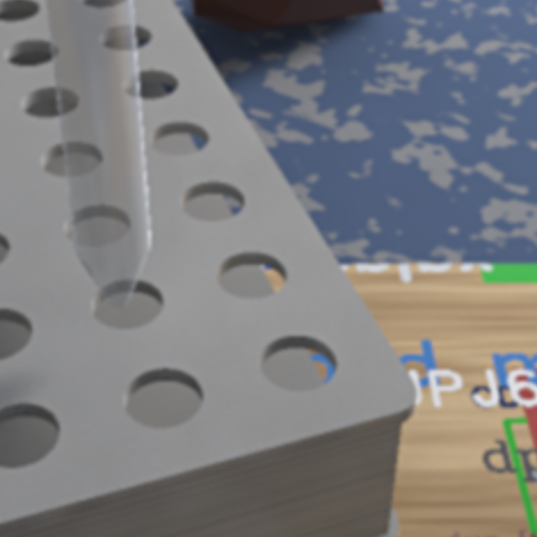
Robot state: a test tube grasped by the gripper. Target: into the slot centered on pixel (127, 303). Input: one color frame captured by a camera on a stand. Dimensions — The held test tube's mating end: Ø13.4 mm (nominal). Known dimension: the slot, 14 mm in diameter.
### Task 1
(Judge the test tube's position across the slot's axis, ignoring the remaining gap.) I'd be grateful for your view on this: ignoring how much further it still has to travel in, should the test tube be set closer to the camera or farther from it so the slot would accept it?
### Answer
farther
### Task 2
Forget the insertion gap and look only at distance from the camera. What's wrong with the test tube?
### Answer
Too close to the camera.
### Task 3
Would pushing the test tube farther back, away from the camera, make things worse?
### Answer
No
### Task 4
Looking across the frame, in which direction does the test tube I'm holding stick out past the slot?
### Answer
To the left.
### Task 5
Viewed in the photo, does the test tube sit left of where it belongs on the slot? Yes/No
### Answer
Yes
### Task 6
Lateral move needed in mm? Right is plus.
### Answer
2 mm
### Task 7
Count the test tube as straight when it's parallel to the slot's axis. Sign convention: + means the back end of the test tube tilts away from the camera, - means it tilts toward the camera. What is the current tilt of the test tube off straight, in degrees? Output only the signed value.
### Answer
+8
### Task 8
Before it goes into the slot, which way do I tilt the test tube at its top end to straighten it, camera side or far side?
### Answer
Camera side
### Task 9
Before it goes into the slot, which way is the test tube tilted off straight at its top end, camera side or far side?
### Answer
Far side
